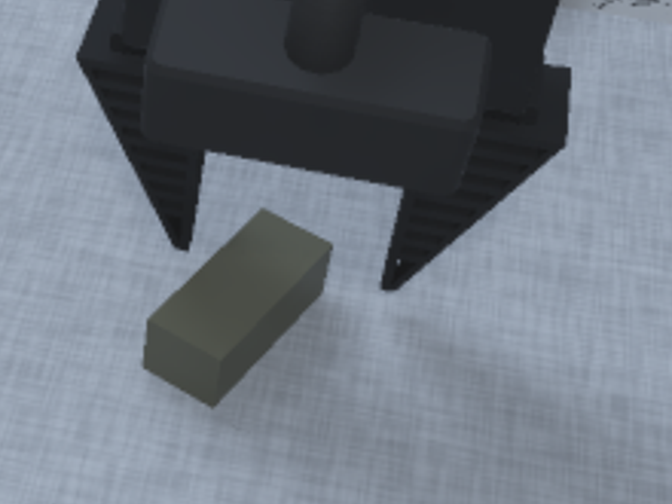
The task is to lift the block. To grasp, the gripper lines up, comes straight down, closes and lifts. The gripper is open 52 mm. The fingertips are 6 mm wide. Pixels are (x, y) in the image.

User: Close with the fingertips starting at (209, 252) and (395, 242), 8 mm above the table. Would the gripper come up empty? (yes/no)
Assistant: yes
